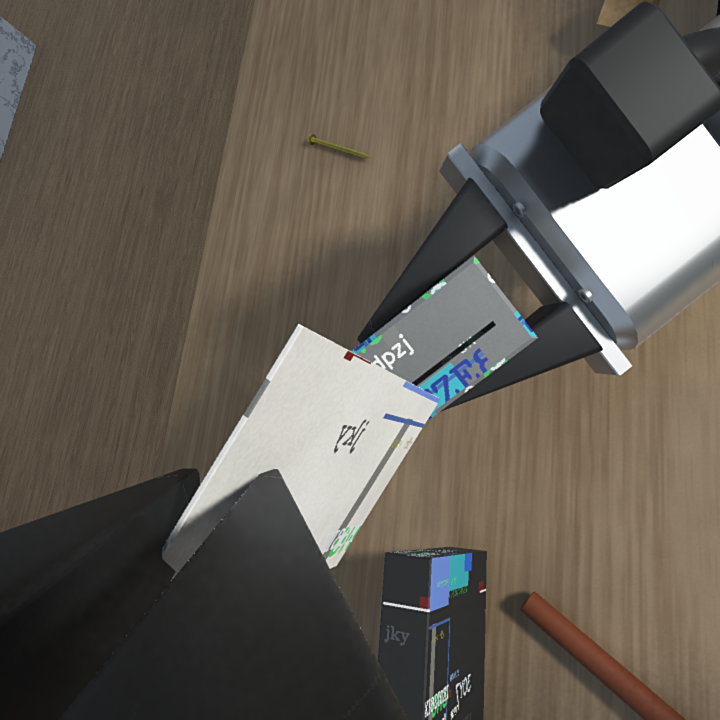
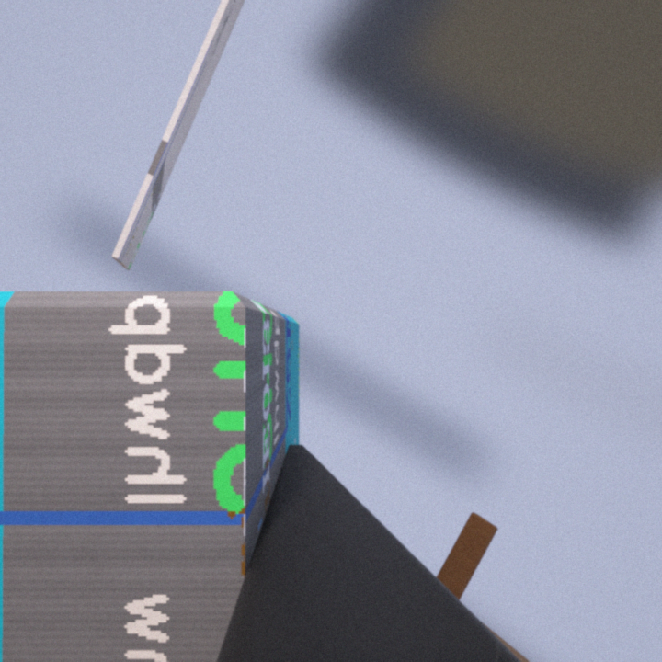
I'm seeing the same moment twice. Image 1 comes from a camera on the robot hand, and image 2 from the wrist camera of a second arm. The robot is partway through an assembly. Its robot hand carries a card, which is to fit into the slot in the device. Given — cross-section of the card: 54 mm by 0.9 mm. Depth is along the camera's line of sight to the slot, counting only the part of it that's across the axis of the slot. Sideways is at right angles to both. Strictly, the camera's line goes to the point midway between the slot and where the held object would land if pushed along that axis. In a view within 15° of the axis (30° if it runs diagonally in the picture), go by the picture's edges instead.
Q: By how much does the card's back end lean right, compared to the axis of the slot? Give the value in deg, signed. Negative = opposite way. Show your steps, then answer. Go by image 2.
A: Tip at [122, 265]
50 mm back along its center line: [220, 38]
If it were straight, that would be at [123, 13]
The difference has a component of 97.3 px right
At about 5.35 px/mm, that's 97.3 / 5.35 = 18.2 mm
Its back end leans asin(18.2 / 50) = 21° that way, so its tip points left
Answer: +21
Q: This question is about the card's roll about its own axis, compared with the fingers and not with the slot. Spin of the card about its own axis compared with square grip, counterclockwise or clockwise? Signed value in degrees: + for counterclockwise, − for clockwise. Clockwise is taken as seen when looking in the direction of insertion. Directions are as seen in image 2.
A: -34
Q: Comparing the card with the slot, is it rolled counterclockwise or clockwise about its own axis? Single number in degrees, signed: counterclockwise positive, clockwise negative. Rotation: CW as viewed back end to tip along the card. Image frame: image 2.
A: +21
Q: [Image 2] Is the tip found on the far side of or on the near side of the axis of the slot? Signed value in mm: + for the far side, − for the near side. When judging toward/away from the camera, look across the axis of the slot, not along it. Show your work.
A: Tip at [122, 265], slot at [162, 310]
Gap along the axis ≈ 9.8 mm
Pushed straight in, it lands at [122, 315]
Its miss has a component of 6.1 px to the far side
Scale that way ≈ 0.23 px/mm
Offset = 6.1 / 0.23 = 26.5 mm
Answer: +26.5
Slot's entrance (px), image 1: [417, 382]
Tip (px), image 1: [387, 481]
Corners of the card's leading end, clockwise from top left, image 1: [435, 401], [437, 403], [339, 561], [337, 559]
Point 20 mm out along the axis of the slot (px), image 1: [419, 393]
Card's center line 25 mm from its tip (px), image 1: [355, 485]
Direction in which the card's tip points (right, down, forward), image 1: [0.34, 0.17, 0.93]
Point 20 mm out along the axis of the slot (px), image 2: [162, 178]
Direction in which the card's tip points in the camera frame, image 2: [-0.37, 0.93, -0.05]
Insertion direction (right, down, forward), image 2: [0.00, 1.00, -0.01]
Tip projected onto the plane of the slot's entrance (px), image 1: [388, 471]
